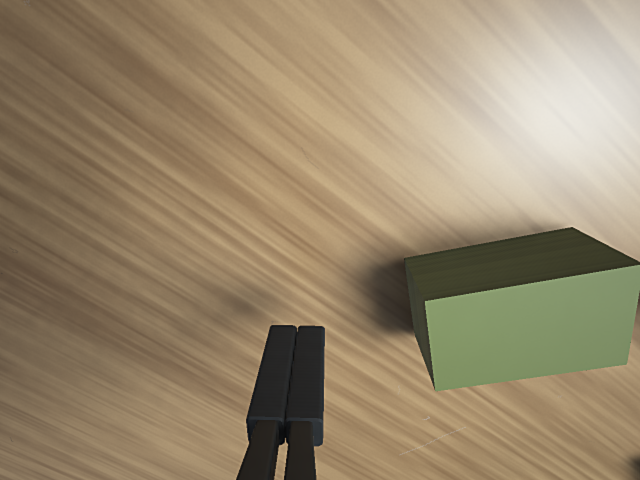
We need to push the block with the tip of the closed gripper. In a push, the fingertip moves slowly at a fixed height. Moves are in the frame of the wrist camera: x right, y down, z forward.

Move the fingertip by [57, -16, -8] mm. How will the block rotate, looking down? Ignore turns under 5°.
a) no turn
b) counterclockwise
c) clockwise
c
